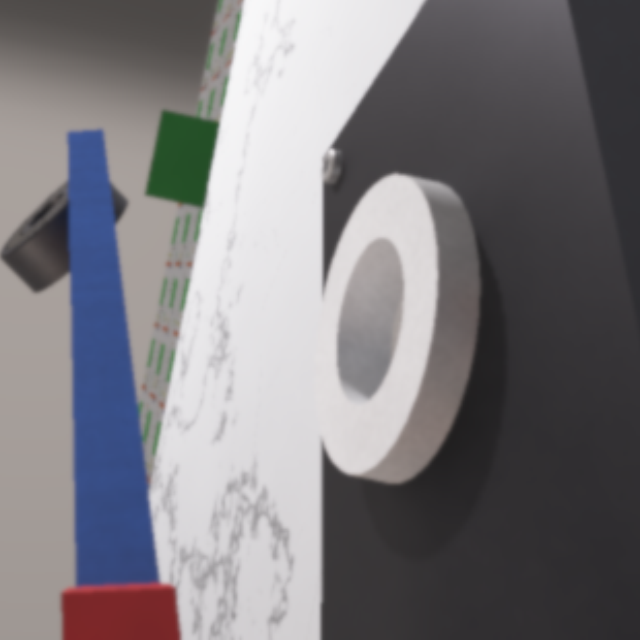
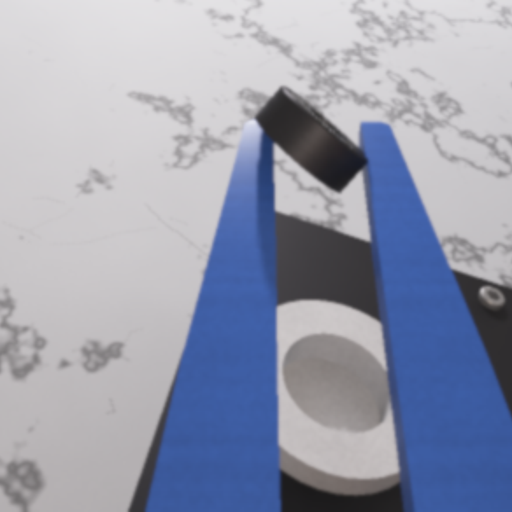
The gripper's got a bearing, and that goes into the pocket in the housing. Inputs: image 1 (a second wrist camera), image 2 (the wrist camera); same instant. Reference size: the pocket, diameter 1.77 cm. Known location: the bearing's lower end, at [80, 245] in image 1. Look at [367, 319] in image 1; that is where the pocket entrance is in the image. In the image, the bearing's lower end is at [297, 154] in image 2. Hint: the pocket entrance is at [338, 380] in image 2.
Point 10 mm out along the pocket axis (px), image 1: [274, 298]
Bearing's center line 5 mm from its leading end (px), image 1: [53, 217]
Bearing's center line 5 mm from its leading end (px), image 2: [320, 128]
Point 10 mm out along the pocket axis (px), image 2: [358, 337]
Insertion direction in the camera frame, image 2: [-0.26, 0.82, 0.51]
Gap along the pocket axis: 30.0 mm
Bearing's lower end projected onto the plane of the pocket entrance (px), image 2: [246, 295]
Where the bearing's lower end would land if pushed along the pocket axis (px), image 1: [311, 297]
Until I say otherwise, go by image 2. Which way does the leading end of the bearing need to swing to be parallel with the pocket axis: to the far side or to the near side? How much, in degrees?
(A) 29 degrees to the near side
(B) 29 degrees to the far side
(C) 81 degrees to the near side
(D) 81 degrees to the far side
B
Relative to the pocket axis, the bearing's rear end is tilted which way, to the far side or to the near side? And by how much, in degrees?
Far side, 29 degrees
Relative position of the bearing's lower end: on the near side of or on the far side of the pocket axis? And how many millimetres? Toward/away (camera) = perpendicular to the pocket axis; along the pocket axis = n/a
Far side, 8.2 mm
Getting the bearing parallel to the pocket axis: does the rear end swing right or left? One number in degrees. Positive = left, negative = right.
19
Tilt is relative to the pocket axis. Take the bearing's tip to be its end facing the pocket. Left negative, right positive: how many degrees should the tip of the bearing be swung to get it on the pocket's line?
19°
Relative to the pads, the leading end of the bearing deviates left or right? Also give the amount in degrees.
Left, 40 degrees
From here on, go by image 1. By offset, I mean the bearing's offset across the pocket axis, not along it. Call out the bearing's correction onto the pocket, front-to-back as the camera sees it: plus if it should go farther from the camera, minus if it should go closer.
-20.0 mm
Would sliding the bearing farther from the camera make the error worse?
Yes
